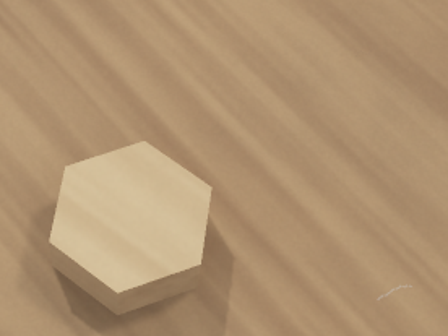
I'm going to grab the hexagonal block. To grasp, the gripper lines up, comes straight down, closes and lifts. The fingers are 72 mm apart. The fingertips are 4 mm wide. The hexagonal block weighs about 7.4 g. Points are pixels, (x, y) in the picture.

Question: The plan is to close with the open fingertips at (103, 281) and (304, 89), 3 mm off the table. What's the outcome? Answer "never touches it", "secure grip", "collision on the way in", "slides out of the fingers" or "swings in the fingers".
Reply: collision on the way in
